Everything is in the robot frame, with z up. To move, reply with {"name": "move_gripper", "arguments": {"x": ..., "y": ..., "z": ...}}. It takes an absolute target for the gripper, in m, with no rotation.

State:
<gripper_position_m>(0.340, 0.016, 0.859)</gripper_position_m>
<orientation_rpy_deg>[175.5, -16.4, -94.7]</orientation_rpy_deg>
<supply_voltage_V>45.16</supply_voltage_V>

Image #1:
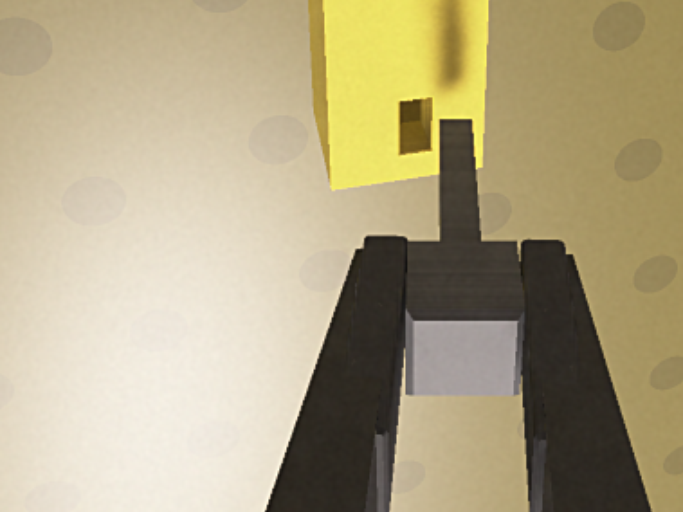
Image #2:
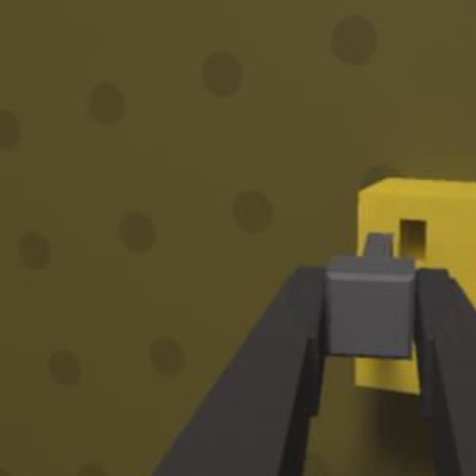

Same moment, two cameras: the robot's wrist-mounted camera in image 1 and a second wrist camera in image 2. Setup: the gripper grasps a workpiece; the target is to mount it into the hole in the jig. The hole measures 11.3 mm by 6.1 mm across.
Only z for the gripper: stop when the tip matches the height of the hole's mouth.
{"name": "move_gripper", "arguments": {"x": 0.340, "y": 0.016, "z": 0.851}}
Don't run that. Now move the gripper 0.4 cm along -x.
{"name": "move_gripper", "arguments": {"x": 0.336, "y": 0.016, "z": 0.859}}
